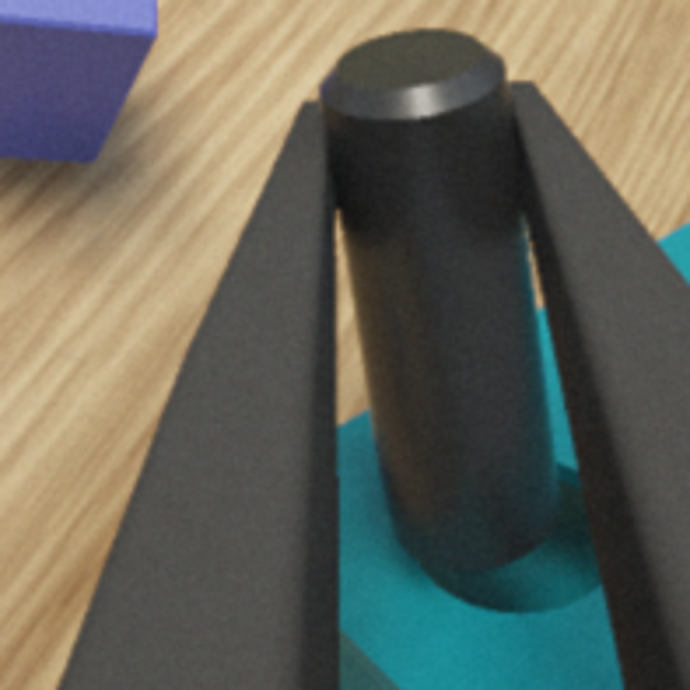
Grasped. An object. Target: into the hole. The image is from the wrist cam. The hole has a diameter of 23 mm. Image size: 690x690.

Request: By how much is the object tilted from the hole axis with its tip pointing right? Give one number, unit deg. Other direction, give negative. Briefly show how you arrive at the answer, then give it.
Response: Tip at (475, 519)
50 mm back along its center line: (414, 90)
If it were straight, that would be at (445, 87)
The difference has a component of 31.8 px left
At about 10.02 px/mm, that's 31.8 / 10.02 = 3.2 mm
Its rear end leans asin(3.2 / 50) = 4° that way, so its tip points right
=> 4

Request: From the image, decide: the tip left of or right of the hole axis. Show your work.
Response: Tip at (475, 519), hole at (516, 528)
Gap along the axis ≈ 2.1 mm
Pushed straight in, it lands at (476, 535)
Its miss has a component of 40.3 px left
Scale that way ≈ 9.25 px/mm
Offset = 40.3 / 9.25 = 4.4 mm
=> Left

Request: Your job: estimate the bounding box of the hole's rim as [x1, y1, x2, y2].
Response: [410, 456, 623, 613]

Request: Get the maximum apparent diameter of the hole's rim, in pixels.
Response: 213

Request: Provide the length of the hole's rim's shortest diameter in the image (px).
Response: 157

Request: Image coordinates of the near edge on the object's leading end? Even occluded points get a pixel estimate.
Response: (477, 572)

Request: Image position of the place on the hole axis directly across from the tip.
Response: (515, 512)
